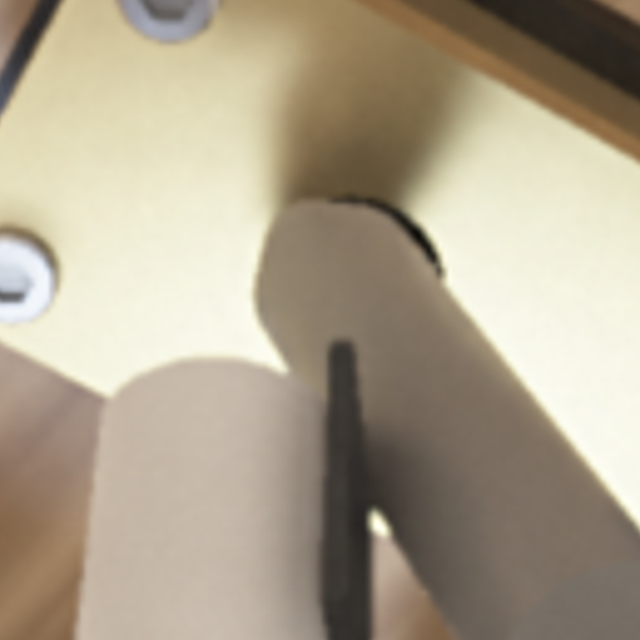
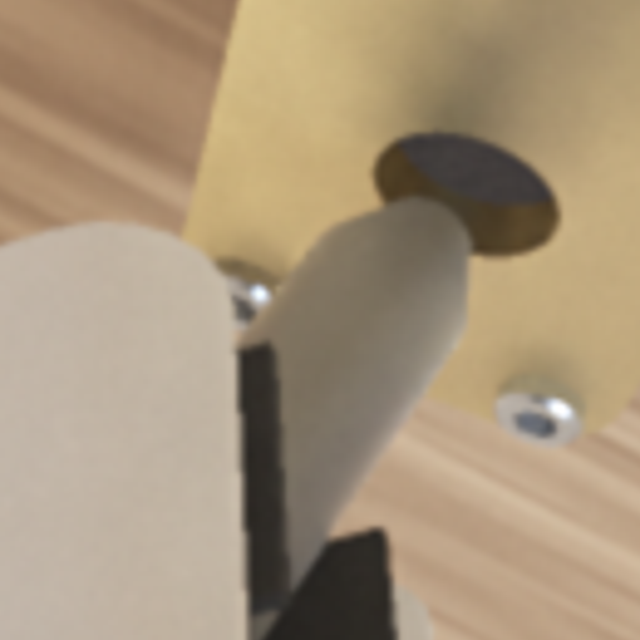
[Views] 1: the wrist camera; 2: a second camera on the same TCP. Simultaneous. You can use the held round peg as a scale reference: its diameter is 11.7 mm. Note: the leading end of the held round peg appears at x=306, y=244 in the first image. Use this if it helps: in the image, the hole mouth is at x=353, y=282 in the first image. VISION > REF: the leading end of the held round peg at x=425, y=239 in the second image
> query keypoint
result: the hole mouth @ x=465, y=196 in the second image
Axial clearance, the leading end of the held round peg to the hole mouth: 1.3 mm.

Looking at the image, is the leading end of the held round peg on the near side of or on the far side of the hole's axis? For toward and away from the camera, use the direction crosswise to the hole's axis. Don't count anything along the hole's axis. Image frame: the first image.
Near side
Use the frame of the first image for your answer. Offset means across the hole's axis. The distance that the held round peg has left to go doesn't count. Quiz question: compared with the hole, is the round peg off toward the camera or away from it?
Toward it
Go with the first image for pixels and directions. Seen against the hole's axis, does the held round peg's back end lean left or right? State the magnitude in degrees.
20° right
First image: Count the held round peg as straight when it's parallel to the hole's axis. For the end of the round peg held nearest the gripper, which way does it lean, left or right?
right
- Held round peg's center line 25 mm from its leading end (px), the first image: x=423, y=408
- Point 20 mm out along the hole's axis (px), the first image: x=338, y=419
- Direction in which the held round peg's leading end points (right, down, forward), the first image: [-0.36, -0.48, 0.80]
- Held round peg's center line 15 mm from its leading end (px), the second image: x=337, y=360
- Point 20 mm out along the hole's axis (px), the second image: x=374, y=442
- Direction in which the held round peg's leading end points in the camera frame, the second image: [0.44, -0.60, 0.67]
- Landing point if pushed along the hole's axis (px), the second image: x=430, y=224
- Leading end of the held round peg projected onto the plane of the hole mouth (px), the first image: x=307, y=236
